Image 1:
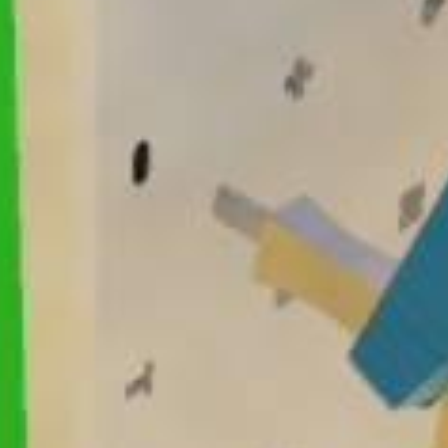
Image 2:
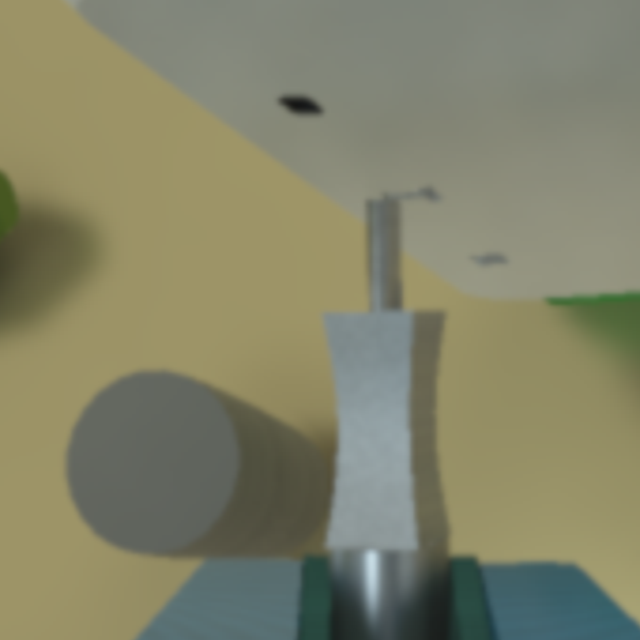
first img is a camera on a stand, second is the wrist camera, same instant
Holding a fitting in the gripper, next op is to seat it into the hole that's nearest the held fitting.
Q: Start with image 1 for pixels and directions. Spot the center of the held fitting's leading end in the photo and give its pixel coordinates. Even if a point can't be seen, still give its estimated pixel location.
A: x=218, y=199
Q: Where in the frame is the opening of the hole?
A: x=141, y=163
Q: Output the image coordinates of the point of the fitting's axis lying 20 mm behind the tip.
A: x=366, y=292
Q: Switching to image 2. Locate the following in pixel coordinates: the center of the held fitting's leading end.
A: x=383, y=200
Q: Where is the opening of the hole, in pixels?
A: x=301, y=105
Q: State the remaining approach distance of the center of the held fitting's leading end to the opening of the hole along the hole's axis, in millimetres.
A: 6.5 mm
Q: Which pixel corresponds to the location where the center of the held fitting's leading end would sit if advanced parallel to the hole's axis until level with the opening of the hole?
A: x=384, y=115
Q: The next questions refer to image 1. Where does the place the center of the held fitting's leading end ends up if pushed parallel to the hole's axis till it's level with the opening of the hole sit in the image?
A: x=171, y=180
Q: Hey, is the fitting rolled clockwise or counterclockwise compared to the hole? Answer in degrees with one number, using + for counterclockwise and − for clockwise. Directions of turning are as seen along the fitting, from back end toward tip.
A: 1
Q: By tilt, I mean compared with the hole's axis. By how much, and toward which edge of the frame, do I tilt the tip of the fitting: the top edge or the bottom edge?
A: 9° toward the bottom edge
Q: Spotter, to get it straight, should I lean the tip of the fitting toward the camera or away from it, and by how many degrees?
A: Away from the camera, 5°
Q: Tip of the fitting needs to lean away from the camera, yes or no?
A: Yes
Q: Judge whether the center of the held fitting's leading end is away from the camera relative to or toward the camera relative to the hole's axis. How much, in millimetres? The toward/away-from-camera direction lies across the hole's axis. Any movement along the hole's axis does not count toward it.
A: away, 6.5 mm
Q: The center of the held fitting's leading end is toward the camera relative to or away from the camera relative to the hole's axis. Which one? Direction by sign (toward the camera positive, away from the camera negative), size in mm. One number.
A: -6.5
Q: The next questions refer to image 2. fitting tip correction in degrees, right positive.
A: 2
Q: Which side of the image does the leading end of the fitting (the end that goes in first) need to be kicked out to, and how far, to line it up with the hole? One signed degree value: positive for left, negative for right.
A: -2°
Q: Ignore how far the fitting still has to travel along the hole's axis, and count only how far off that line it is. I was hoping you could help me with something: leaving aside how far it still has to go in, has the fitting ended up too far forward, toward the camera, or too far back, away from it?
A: back
